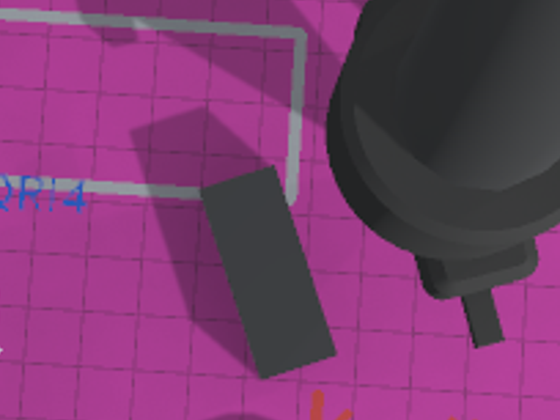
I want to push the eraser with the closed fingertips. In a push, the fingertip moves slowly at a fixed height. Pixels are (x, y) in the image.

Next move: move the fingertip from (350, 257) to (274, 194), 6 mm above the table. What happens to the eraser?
It slides, and turns counterclockwise by about 15° (seen from above).
